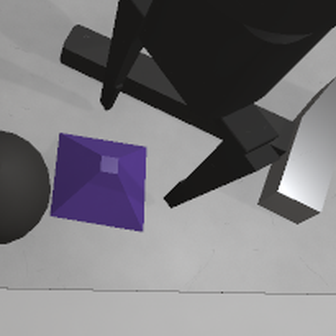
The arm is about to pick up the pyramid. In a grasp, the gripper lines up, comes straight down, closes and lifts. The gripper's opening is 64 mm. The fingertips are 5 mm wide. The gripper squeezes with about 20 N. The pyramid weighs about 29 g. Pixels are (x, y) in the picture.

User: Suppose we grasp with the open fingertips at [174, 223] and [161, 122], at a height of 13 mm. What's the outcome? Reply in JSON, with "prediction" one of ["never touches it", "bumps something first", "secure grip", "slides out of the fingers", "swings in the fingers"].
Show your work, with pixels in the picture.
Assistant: Way in: clear.
Between the pads: nothing. They close 18 mm to the side of it.
Answer: {"prediction": "never touches it"}
